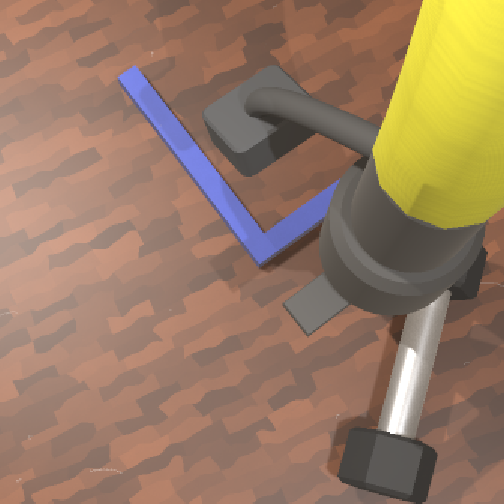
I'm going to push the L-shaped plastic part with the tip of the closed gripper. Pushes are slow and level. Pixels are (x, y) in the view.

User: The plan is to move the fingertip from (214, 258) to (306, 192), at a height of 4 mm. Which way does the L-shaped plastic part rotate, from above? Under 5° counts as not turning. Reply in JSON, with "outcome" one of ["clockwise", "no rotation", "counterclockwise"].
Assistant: {"outcome": "counterclockwise"}
